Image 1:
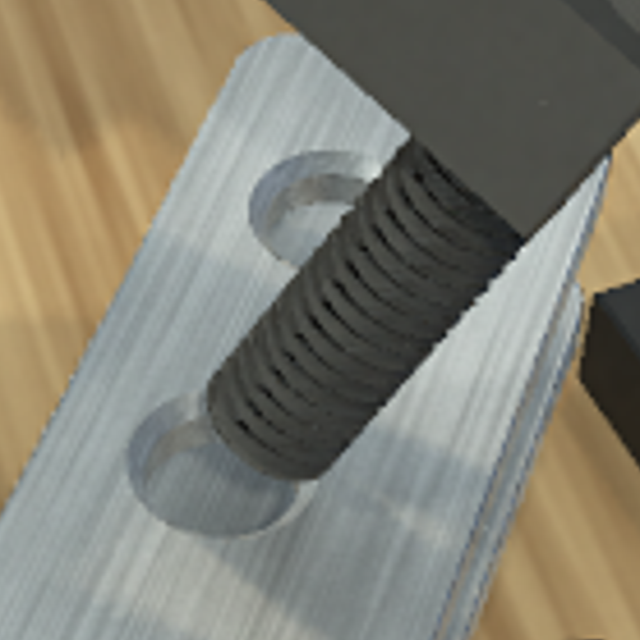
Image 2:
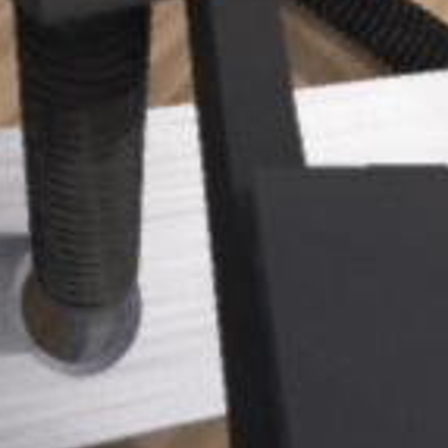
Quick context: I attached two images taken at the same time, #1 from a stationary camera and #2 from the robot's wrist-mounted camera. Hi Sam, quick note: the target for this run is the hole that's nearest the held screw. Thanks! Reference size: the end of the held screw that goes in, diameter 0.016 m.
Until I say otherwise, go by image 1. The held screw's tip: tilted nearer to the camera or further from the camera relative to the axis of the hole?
nearer

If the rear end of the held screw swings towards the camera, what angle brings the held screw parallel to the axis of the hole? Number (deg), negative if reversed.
6

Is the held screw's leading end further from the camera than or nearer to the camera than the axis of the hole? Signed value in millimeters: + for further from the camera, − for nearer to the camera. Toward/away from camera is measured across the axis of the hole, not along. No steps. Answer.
-0.8

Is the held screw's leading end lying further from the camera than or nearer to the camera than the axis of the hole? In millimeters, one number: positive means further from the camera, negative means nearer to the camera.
-0.8

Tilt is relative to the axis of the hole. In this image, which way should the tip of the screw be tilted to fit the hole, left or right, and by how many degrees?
Right, 27 degrees

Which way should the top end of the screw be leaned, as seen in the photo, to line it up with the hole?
Left

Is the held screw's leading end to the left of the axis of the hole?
no

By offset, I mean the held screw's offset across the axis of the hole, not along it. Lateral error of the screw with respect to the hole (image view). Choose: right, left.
Right
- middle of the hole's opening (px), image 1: (224, 462)
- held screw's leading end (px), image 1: (268, 425)
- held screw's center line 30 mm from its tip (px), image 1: (424, 240)
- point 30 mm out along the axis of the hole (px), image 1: (239, 269)
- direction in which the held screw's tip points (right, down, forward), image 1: [-0.54, 0.68, 0.49]
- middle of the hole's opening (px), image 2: (77, 302)
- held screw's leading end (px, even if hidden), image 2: (85, 264)
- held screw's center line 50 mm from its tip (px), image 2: (83, 36)
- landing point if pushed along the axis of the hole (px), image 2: (70, 272)
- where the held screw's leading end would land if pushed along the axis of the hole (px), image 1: (264, 472)
